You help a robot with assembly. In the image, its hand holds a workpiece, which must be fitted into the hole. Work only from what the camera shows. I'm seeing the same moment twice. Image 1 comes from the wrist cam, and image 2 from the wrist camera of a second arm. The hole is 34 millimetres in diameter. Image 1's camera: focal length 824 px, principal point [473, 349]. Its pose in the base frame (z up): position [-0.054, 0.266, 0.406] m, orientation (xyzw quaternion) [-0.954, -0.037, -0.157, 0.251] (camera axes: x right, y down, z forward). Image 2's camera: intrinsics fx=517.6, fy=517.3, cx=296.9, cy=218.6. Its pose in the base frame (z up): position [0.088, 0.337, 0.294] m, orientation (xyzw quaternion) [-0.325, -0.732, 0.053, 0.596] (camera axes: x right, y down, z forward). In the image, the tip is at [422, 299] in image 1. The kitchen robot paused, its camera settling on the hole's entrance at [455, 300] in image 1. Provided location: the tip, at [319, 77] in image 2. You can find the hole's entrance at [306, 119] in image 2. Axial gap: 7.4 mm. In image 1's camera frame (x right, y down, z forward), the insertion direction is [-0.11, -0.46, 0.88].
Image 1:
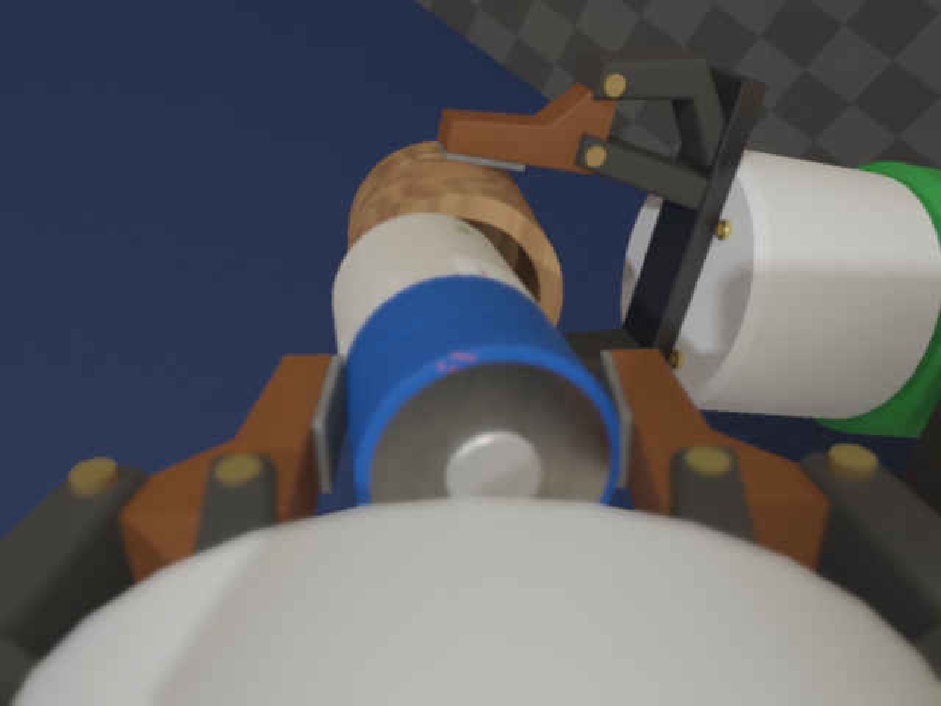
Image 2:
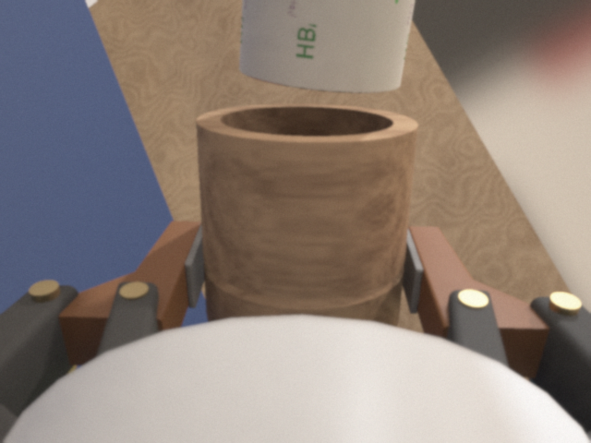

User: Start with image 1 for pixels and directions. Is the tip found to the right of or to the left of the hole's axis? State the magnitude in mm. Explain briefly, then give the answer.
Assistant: Tip at [422, 299], hole at [455, 300]
Gap along the axis ≈ 7.4 mm
Pushed straight in, it lands at [419, 283]
Its miss has a component of 31.7 px to the left
Scale that way ≈ 5.11 px/mm
Offset = 31.7 / 5.11 = 6.2 mm
So: left, 6.2 mm

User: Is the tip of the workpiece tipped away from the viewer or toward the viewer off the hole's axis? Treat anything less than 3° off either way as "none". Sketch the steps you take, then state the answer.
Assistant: If it were straight, the workpiece would be seen about 24° from end-on
It's seen about 22° from end-on
Its back end leans 24 - 22 = 2° toward the viewer, so its tip points away from the viewer
So: none

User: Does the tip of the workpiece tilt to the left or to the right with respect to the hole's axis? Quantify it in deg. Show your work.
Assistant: Tip at [422, 299]
50 mm back along its center line: [475, 429]
If it were straight, that would be at [444, 452]
The difference has a component of 34.0 px to the right
At about 7.57 px/mm, that's 34.0 / 7.57 = 4.5 mm
Its back end leans asin(4.5 / 50) = 5° that way, so its tip points to the left
So: left, 5°

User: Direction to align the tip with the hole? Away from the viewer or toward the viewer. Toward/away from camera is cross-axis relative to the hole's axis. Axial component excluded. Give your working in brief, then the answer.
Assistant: Image 1: tip at [422, 299], hole at [455, 300]
Image 2: tip at [319, 77], hole at [306, 119]
Let g be the gap along the axis, d the offset away from image 1's camera, and s the offset to the right in image 1
s ≈ -6.2 mm
In image 1 it looks -1.7 mm out along the axis: 0.42 g + 0.91 d + 0.04 s = -1.7
In image 2 it looks 8.6 mm out along the axis: 0.99 g - 0.06 d - 0.16 s = 8.6
Solving: g = 7.4 mm, d = -5.0 mm
So: away
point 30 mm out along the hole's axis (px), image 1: [472, 374]
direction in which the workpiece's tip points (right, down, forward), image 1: [-0.19, -0.40, 0.90]
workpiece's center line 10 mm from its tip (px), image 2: [324, 25]
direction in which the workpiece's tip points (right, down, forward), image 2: [-0.09, 0.91, 0.41]
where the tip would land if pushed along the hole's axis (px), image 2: [318, 113]

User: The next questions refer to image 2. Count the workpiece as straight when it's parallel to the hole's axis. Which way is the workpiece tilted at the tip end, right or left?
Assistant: Left

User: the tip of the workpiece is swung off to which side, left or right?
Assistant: left

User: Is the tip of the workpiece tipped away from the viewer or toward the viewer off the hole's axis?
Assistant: away
